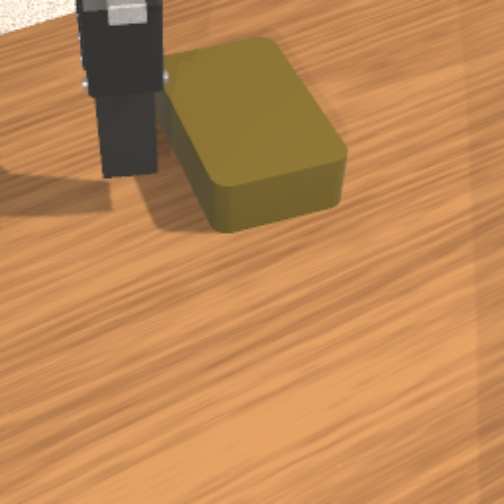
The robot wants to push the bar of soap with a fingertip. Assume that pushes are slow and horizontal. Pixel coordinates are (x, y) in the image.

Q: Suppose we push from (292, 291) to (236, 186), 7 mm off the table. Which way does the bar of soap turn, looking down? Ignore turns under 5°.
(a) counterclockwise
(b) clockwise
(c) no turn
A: b
